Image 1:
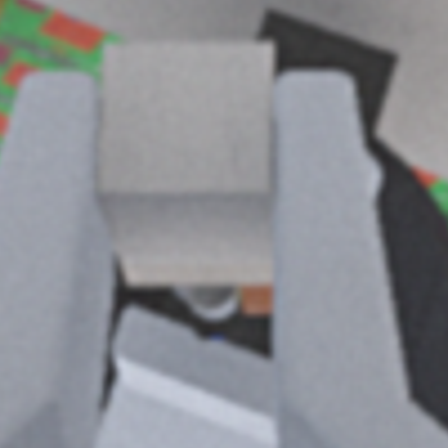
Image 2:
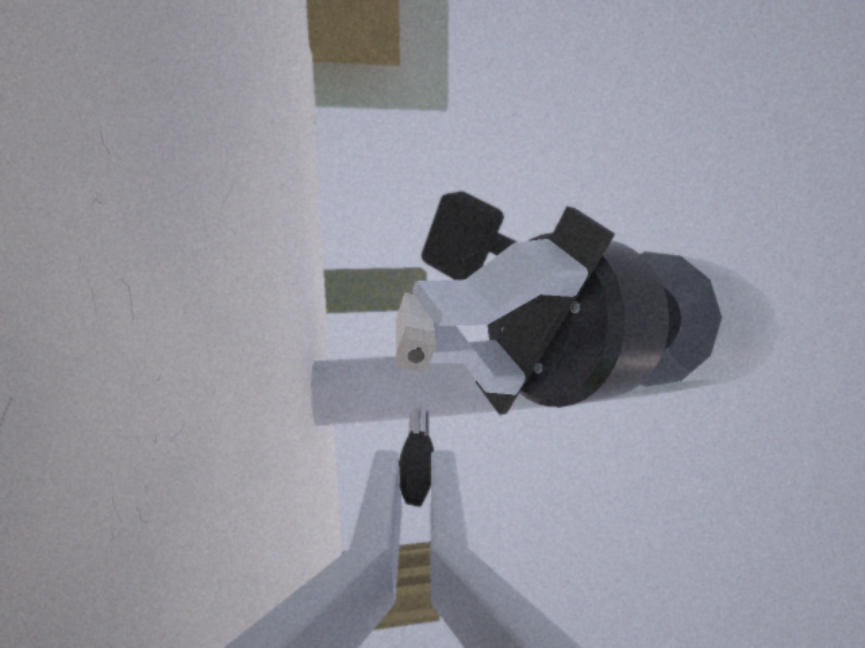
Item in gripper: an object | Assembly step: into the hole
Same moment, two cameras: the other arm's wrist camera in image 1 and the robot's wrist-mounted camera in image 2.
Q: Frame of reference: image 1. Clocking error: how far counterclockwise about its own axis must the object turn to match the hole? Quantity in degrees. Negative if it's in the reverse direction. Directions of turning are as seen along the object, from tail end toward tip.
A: 0
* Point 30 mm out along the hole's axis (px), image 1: (211, 288)
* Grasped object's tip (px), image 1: (210, 281)
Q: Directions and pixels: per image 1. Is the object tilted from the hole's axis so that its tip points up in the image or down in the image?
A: Down
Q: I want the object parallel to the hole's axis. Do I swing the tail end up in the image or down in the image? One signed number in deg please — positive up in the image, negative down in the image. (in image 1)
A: -5
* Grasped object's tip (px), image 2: (419, 413)
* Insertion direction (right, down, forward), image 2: [-0.07, -0.57, 0.82]
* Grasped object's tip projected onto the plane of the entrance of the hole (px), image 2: (416, 356)
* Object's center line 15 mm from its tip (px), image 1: (218, 296)
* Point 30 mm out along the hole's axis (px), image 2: (420, 423)
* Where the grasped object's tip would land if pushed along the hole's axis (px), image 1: (201, 219)
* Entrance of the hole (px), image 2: (416, 356)
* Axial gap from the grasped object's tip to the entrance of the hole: 26.3 mm
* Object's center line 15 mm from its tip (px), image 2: (417, 456)
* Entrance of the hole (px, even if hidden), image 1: (201, 219)
